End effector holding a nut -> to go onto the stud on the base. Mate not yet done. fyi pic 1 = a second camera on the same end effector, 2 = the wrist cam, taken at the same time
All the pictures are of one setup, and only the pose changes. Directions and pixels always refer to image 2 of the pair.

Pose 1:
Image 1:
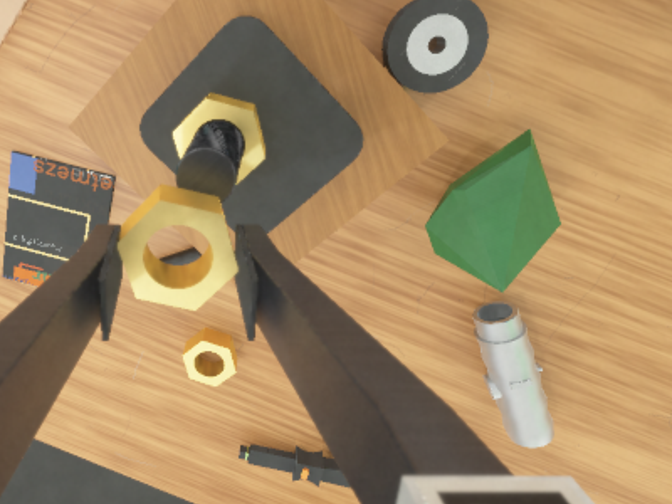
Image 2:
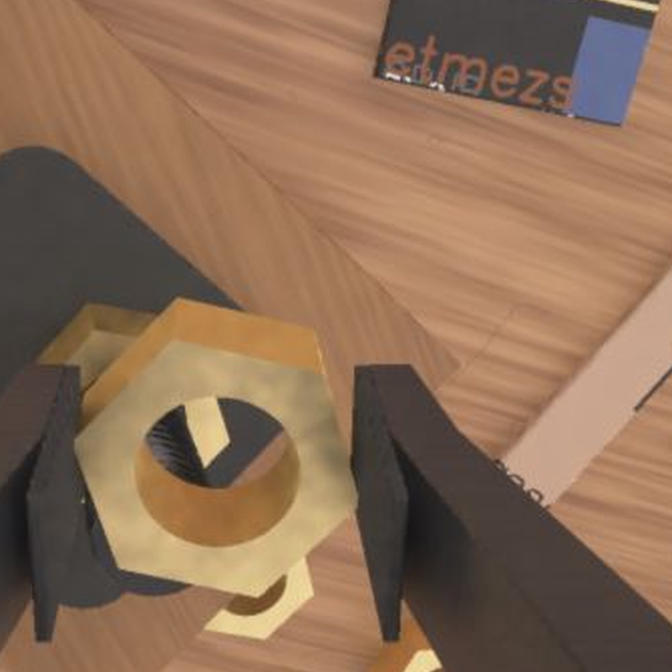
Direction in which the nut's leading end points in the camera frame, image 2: [0.00, -0.38, 0.93]

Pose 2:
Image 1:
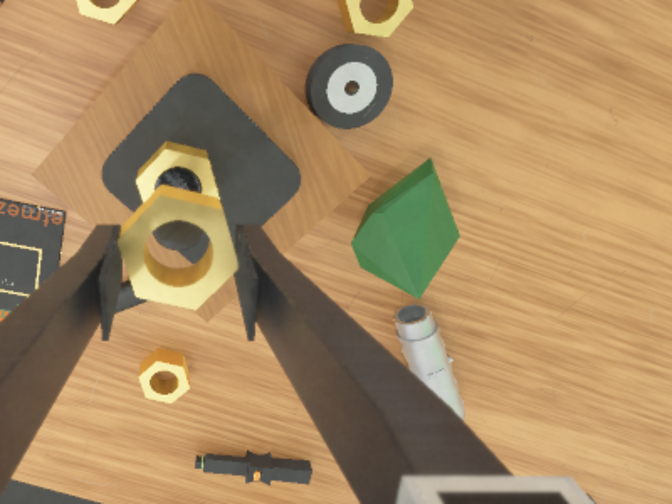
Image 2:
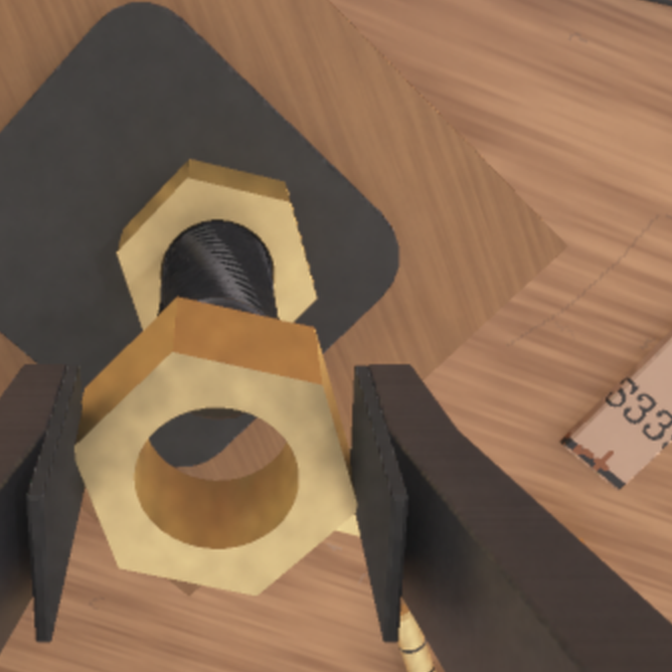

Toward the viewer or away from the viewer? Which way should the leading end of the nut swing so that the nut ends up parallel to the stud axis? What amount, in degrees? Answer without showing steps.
6° away
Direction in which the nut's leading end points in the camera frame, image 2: [0.01, -0.47, 0.88]

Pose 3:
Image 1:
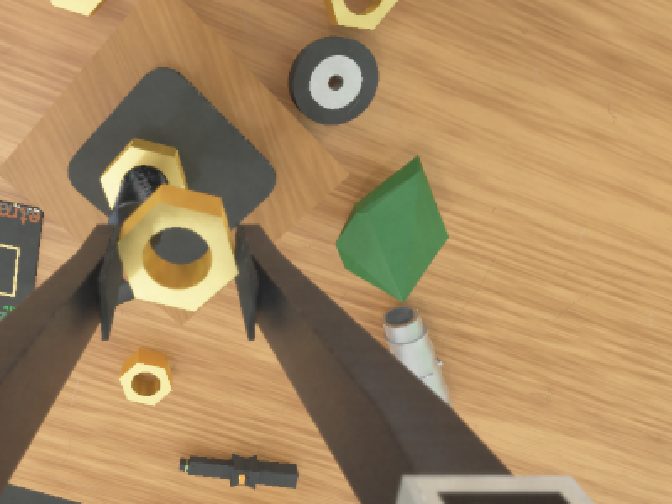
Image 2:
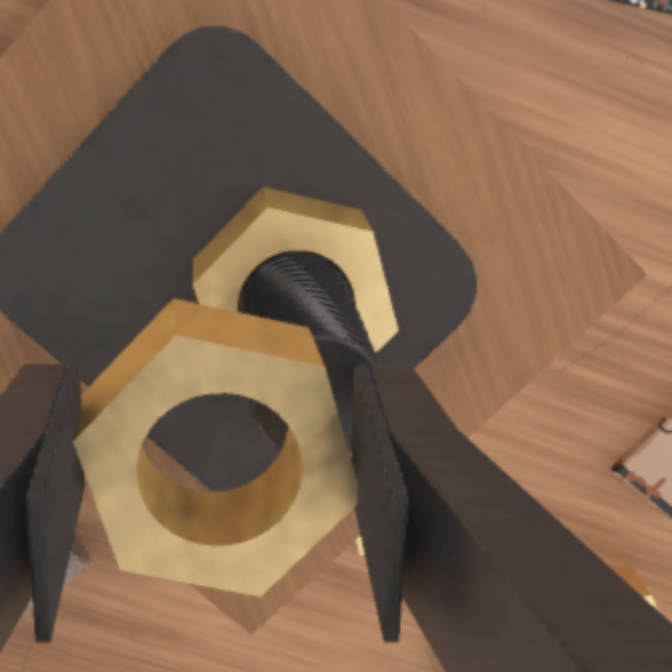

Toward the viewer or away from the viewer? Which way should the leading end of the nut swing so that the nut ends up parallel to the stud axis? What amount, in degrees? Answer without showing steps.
1° toward
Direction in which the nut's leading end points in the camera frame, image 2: [-0.05, -0.34, 0.94]

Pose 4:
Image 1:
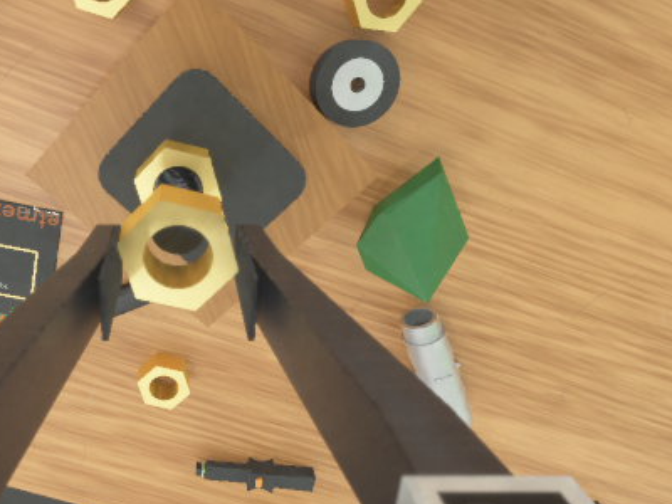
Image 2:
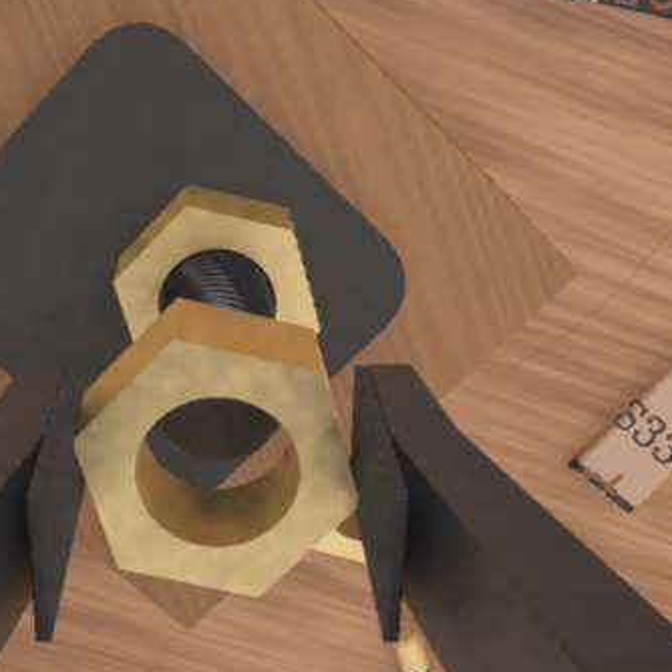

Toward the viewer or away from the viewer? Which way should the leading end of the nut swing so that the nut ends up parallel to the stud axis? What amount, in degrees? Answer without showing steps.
0°
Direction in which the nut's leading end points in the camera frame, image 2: [0.00, -0.38, 0.93]

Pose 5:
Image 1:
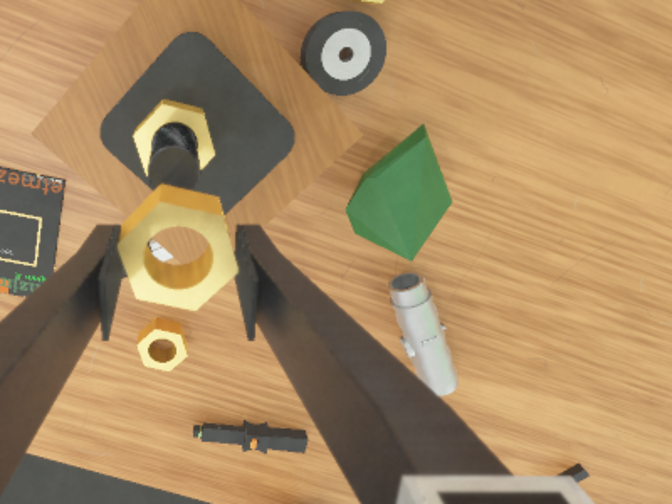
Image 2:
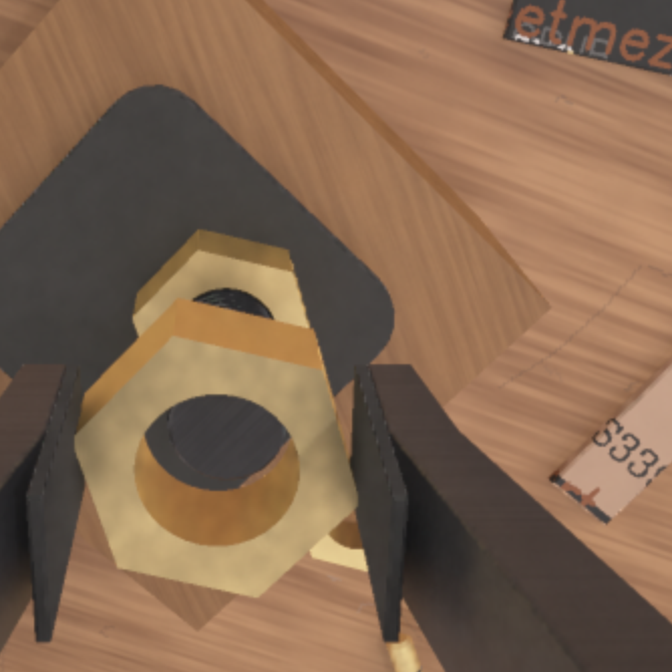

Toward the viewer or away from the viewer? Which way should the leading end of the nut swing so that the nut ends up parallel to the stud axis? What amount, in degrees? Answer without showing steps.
1° toward
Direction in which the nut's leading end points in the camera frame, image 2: [0.01, -0.35, 0.94]
